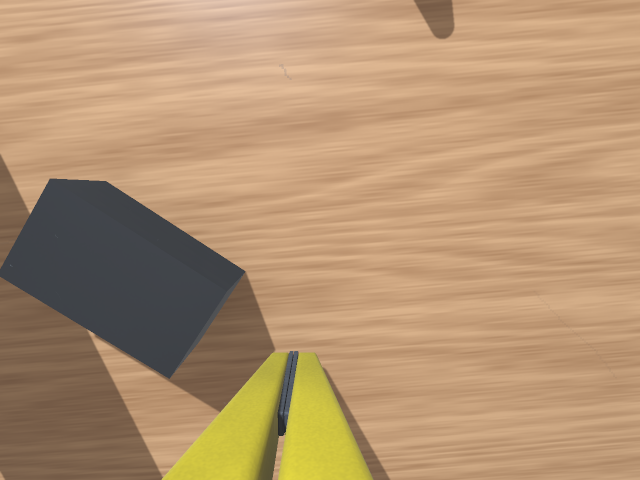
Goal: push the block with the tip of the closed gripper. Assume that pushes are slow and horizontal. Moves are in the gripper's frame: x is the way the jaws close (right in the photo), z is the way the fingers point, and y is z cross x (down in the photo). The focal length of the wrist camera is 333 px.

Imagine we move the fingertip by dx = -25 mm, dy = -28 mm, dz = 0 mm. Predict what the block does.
It slides, and turns counterclockwise by about 10° (seen from above).
